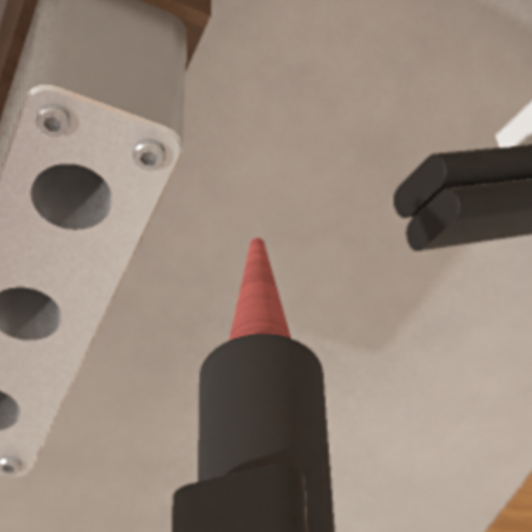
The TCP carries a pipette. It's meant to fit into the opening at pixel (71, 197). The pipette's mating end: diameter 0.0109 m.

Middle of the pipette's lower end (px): [257, 243]
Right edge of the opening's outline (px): [112, 200]
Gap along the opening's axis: 26.3 mm
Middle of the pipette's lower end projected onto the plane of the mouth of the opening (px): [254, 139]

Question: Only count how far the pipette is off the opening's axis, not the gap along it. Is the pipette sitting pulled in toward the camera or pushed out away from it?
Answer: Pulled in toward the camera, 14.6 mm.

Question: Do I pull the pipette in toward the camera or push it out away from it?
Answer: Push it out away from the camera, 14.6 mm.
